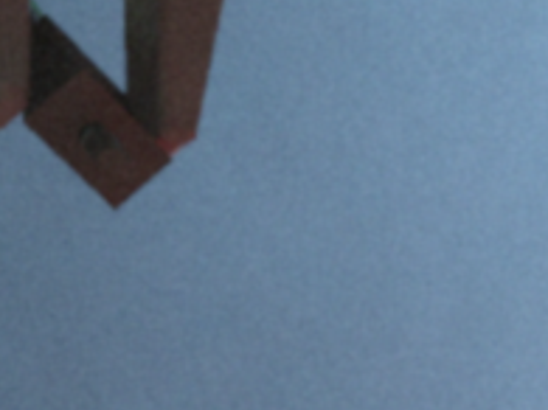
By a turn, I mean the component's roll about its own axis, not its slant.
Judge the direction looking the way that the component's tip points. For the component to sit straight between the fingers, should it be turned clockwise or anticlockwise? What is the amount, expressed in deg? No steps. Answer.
clockwise, 28°
